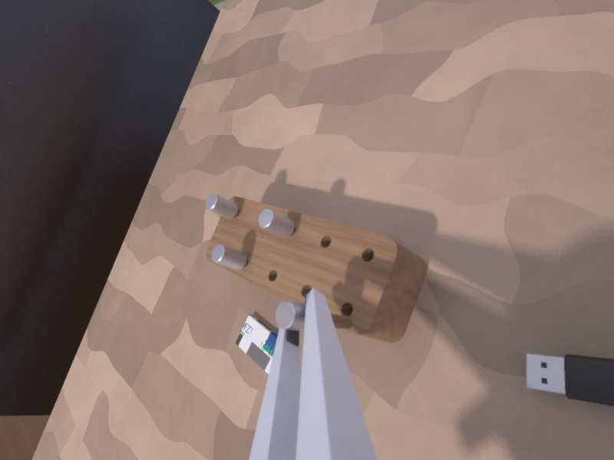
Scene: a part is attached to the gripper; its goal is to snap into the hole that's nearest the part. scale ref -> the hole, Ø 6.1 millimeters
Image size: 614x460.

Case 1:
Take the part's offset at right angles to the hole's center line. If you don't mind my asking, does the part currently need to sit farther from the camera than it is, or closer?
farther
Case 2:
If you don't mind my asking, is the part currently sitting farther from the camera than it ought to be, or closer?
closer
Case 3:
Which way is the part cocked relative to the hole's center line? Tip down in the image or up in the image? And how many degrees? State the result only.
up, 5 degrees
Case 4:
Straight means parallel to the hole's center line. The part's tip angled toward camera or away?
toward
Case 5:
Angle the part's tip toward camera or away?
away
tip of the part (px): [347, 322]
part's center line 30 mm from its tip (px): [297, 316]
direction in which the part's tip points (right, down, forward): [0.68, 0.24, 0.69]
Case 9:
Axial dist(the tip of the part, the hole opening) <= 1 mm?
yes
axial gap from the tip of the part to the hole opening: 0.4 mm
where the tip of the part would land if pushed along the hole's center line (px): [347, 323]
